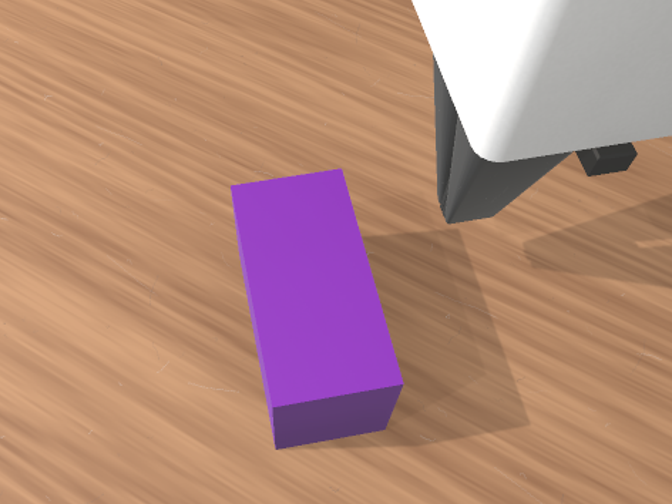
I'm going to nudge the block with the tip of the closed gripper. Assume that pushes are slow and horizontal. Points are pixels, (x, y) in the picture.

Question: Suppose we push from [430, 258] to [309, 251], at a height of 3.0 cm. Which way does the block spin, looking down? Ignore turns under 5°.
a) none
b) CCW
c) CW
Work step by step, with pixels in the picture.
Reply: In the picture, it goes mostly left.
The center of mass is at [308, 309]. Projected to the push's height, it's at [309, 294].
The push's line passes above the center of mass.
Pushing left, above the center of mass, turns it counterclockwise.
Answer: b
